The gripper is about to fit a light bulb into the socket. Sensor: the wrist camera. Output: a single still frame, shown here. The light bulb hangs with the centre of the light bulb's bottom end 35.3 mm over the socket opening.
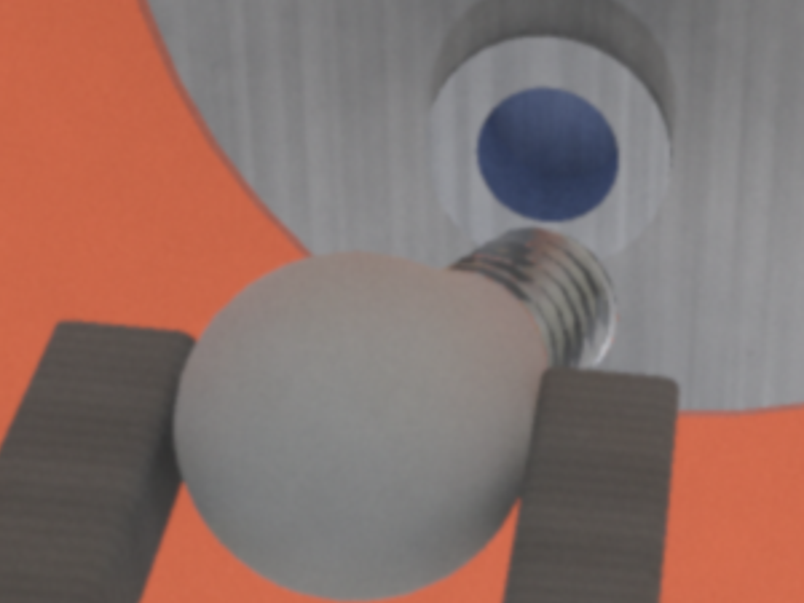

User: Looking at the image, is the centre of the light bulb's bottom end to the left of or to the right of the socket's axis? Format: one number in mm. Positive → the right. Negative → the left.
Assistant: 3.1
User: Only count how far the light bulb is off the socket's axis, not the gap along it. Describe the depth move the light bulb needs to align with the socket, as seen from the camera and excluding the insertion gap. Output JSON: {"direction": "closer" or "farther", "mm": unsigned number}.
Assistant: {"direction": "farther", "mm": 2.8}
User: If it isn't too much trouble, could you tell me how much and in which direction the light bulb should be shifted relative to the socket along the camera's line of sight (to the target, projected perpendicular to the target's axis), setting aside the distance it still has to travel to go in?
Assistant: 2.8 mm away from the camera
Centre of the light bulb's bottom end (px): [548, 300]
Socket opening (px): [548, 156]
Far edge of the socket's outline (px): [530, 219]
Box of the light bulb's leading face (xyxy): [480, 225, 619, 373]
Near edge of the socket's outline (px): [565, 90]
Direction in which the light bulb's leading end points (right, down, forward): [0.34, -0.37, 0.86]
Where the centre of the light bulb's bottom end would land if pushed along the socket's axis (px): [589, 138]
